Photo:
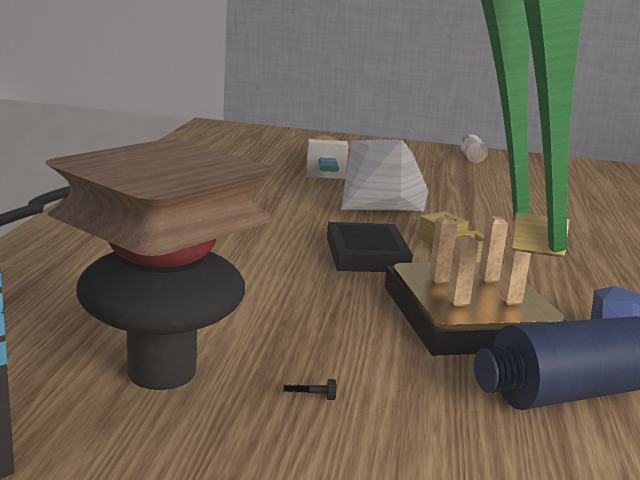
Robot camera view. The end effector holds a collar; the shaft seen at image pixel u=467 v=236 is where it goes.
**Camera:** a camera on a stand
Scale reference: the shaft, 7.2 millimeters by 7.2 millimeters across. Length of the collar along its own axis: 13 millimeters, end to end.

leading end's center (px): (536, 252)
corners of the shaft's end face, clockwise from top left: (461, 235), (470, 235), (474, 238), (464, 238)
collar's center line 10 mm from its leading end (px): (540, 226)
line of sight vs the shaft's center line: 71 deg
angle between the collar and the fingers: 28 deg
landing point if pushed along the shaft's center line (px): (534, 262)
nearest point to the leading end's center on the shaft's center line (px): (468, 228)
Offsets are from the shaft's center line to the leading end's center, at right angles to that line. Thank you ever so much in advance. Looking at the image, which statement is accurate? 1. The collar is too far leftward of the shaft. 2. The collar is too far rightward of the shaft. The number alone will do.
2
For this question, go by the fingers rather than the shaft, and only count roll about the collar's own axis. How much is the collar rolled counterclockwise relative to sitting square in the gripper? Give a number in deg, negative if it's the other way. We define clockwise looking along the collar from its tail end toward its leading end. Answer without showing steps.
-29
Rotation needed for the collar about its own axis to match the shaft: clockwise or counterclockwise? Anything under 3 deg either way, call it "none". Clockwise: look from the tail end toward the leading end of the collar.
counterclockwise
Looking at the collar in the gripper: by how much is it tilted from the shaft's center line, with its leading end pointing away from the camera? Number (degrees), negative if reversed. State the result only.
-22
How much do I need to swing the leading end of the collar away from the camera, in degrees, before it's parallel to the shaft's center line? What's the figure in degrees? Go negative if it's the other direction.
22
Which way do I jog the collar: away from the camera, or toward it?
away
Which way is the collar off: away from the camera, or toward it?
toward
